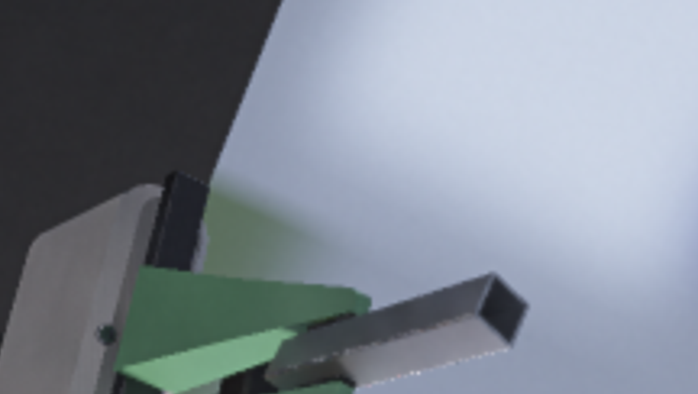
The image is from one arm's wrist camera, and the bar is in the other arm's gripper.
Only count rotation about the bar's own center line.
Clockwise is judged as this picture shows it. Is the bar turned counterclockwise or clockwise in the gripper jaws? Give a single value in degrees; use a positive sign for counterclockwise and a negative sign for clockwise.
-16
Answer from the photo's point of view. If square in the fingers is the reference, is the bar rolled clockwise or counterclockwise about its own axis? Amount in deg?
Clockwise, 16 deg
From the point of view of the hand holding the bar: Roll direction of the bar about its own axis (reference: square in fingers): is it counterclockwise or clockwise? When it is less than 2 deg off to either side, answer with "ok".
Counterclockwise
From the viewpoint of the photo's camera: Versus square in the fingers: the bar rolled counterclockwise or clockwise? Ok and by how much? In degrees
Clockwise, 16 deg
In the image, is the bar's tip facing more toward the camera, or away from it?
Toward
